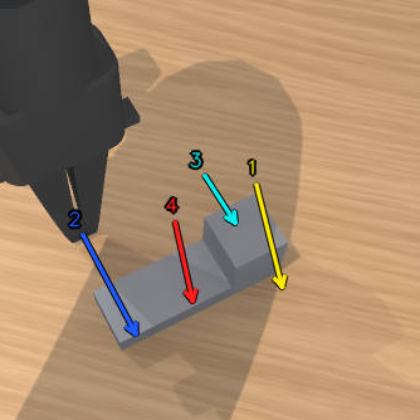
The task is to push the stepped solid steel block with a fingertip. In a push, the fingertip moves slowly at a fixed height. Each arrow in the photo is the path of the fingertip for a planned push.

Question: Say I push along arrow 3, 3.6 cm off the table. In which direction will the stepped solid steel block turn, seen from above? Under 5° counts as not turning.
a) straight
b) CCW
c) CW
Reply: c

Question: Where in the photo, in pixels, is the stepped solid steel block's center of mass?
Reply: (207, 267)

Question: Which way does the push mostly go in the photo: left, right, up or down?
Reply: down

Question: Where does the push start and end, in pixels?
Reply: From (204, 175) to (235, 223)
